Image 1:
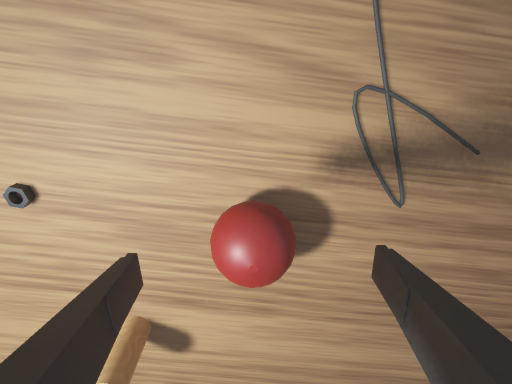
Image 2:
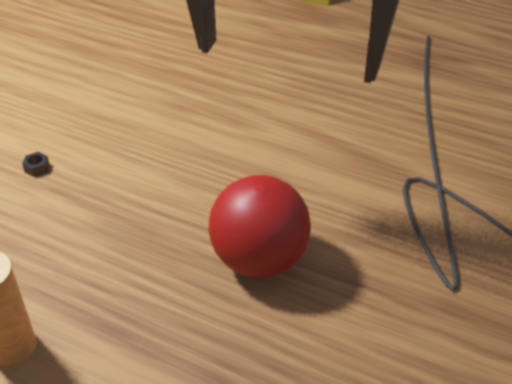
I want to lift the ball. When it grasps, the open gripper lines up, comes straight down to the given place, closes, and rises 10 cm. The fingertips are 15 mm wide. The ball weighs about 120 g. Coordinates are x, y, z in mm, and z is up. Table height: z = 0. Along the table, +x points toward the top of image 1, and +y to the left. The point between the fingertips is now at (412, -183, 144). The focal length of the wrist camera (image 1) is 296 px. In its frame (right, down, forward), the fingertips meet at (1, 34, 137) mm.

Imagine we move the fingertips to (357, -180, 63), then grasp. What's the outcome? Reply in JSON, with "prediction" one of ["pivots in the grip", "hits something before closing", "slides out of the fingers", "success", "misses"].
{"prediction": "slides out of the fingers"}
